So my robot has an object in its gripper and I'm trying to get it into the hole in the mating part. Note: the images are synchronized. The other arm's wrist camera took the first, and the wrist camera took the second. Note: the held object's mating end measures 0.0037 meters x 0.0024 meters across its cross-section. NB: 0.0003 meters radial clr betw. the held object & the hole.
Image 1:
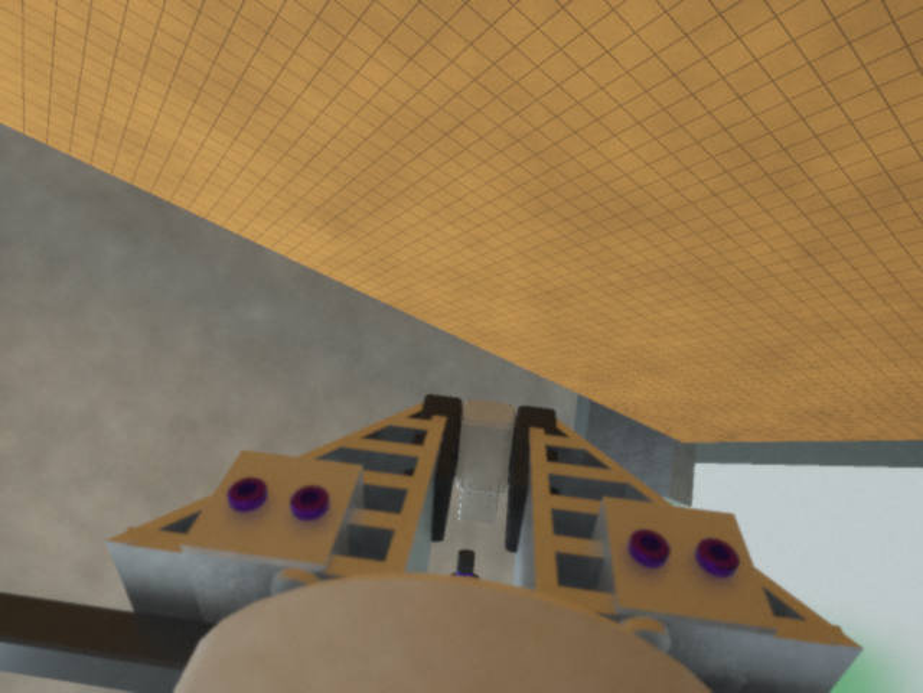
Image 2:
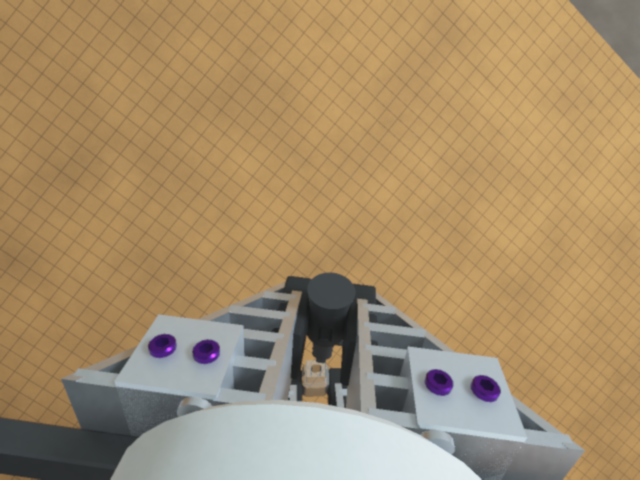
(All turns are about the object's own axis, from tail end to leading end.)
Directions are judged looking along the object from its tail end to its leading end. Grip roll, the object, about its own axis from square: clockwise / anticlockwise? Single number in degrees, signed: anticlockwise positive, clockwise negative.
0.0
